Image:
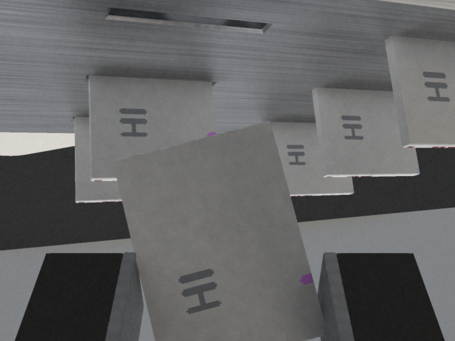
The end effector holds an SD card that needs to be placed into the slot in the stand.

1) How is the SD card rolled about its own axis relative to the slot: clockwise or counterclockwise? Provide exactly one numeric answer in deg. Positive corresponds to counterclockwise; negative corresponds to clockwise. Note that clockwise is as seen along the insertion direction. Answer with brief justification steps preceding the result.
Across its leading end, its midline runs from (113, 161) to (269, 121)
Matched to the slot, that would run from (113, 157) to (261, 126)
So it's rolled about 21° counterclockwise
Answer: 21
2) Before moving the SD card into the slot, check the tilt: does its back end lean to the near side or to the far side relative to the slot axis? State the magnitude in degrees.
Far side, 7 deg
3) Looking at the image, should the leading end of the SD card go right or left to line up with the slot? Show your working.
Leading end at (192, 141), slot at (192, 21)
Gap along the axis ≈ 17.7 mm
Pushed straight in, it lands at (184, 32)
Its miss has a component of 8.0 px left
Scale that way ≈ 6.47 px/mm
Offset = 8.0 / 6.47 = 1.2 mm
Answer: Right
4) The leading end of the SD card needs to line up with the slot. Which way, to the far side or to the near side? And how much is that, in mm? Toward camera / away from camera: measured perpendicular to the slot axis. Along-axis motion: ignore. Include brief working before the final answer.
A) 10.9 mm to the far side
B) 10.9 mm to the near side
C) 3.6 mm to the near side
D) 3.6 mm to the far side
Leading end at (192, 141), slot at (192, 21)
Gap along the axis ≈ 17.7 mm
Pushed straight in, it lands at (184, 32)
Its miss has a component of 10.5 px to the far side
Scale that way ≈ 2.88 px/mm
Offset = 10.5 / 2.88 = 3.6 mm
Answer: C
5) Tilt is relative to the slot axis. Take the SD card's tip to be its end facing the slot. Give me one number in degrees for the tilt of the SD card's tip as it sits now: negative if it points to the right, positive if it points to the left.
+10°
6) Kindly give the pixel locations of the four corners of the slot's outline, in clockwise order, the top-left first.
(111, 9), (269, 24), (262, 32), (108, 18)
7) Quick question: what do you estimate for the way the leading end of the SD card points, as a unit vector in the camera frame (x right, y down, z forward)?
[-0.25, -0.96, 0.11]
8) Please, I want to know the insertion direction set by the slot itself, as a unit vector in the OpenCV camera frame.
[-0.08, -0.97, 0.25]
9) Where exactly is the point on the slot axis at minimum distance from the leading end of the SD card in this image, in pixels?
(200, 134)
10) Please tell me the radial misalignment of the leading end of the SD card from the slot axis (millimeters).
3.9 mm
